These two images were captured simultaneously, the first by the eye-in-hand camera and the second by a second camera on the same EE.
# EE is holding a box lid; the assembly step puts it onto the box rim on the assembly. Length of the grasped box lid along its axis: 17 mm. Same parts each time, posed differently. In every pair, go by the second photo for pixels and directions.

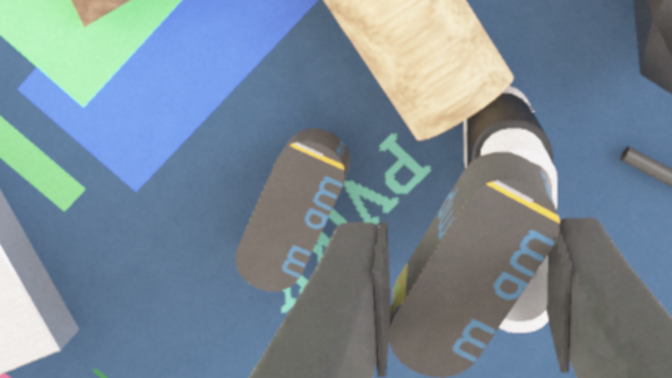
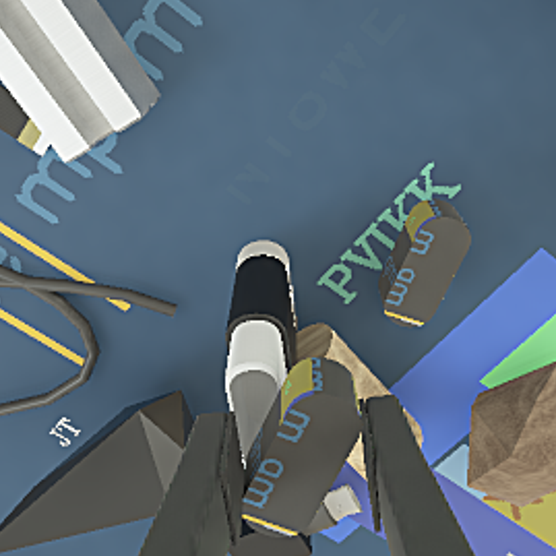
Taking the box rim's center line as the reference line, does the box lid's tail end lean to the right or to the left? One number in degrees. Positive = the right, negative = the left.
-1
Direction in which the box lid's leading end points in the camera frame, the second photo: [0.00, -0.29, 0.96]

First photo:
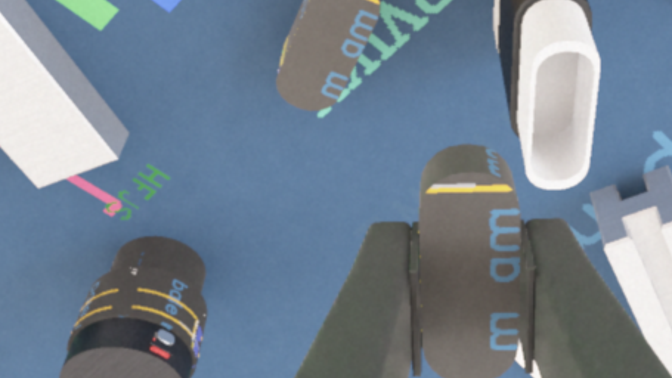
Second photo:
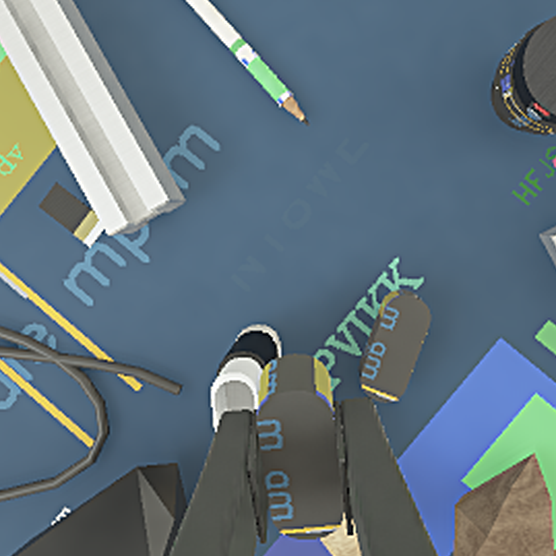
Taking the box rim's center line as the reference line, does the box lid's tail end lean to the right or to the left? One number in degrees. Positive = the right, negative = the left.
8
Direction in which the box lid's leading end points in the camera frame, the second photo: [0.00, -0.29, 0.96]

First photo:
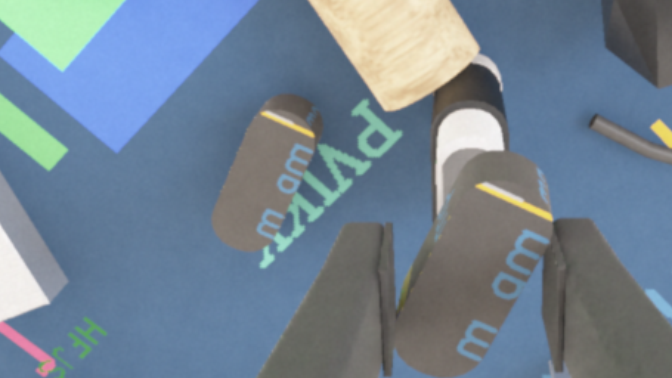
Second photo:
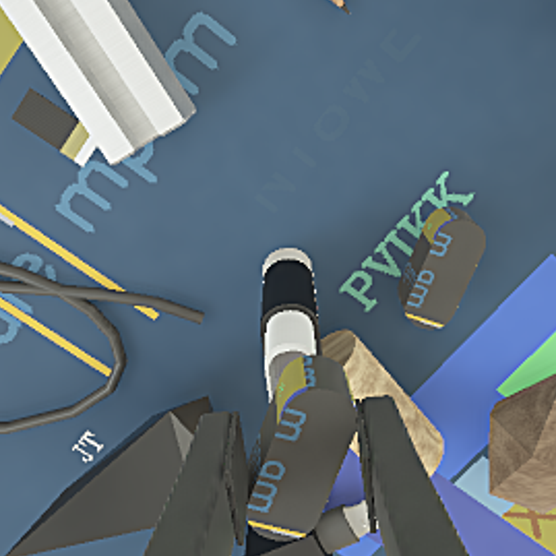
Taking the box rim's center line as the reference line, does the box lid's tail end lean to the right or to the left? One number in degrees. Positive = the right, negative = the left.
2
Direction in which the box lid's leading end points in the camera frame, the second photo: [-0.06, -0.26, 0.96]

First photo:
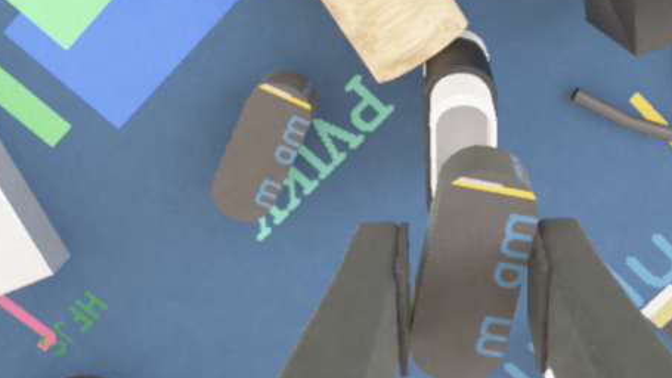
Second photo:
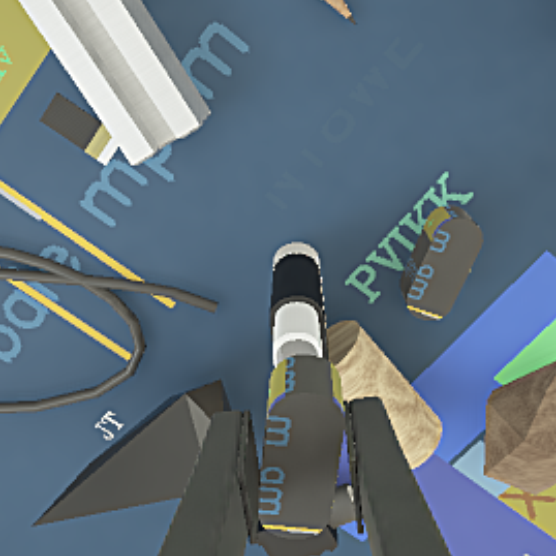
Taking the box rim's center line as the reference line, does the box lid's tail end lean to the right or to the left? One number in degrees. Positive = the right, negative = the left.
0
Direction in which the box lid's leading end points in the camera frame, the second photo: [0.01, -0.32, 0.95]

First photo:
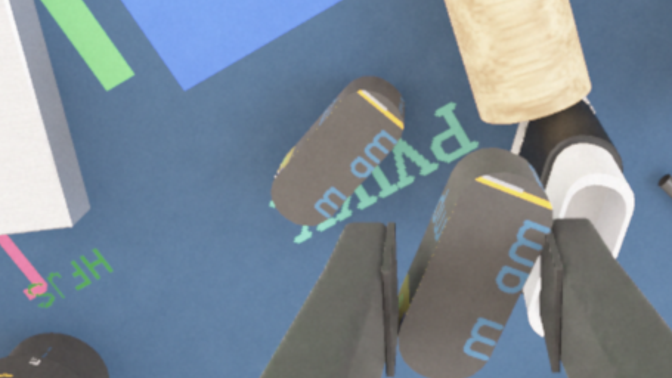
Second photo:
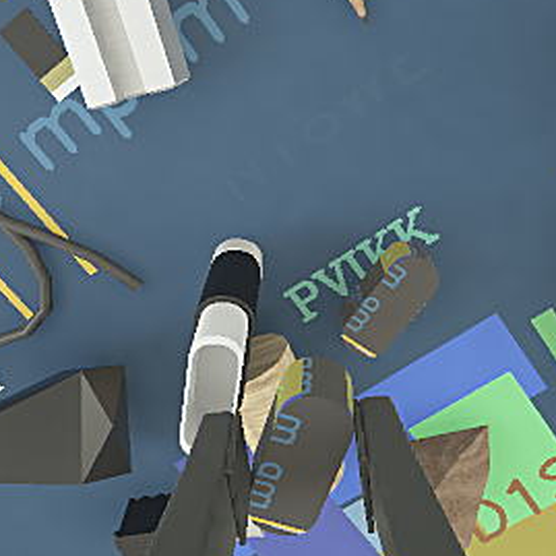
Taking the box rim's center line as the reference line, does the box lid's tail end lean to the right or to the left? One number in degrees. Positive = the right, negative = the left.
-2
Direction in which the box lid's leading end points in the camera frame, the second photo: [0.05, -0.34, 0.94]
